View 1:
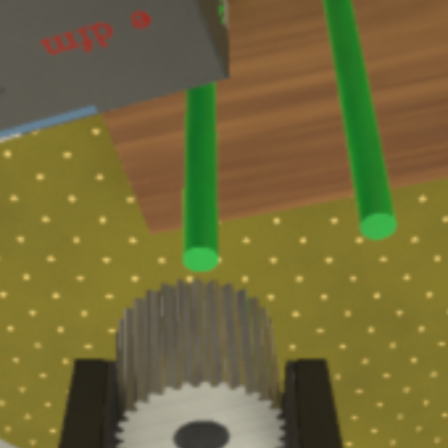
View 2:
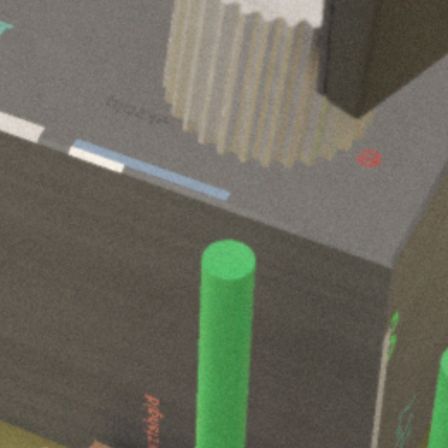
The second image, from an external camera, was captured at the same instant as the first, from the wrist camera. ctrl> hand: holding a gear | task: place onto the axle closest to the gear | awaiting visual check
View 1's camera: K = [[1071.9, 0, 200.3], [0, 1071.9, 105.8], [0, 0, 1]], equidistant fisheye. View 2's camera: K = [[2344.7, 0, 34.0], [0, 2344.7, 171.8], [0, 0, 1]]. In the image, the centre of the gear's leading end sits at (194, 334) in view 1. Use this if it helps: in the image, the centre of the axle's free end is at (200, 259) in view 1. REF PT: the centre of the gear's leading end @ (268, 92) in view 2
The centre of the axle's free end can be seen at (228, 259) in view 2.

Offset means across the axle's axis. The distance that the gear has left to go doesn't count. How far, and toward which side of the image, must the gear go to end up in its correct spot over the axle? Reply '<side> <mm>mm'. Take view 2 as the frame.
left 3.3mm

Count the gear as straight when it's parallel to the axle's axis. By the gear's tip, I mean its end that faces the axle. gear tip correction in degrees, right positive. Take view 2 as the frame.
5

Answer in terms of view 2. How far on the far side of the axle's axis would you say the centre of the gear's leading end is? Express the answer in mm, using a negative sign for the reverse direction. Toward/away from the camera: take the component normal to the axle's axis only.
5.1
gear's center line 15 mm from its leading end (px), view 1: (200, 415)
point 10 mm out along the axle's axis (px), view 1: (200, 307)
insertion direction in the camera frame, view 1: [0.00, -0.62, 0.78]
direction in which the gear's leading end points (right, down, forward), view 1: [-0.05, -0.55, 0.83]
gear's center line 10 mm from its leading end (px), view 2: (282, 20)
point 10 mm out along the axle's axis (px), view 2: (231, 196)
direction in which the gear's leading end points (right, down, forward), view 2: [-0.07, 0.71, 0.70]
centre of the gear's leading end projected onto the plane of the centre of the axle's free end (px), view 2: (261, 227)
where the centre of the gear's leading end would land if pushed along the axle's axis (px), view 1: (195, 232)

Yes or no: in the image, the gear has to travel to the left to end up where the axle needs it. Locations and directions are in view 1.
No
